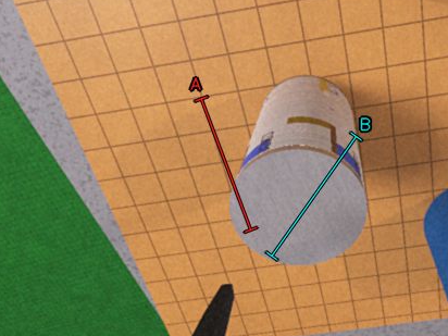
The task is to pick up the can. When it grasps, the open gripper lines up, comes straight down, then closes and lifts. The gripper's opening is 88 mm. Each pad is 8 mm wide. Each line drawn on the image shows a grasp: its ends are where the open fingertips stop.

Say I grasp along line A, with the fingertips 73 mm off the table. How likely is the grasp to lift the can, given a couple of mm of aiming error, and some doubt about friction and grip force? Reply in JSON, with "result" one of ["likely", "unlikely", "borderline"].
{"result": "unlikely"}
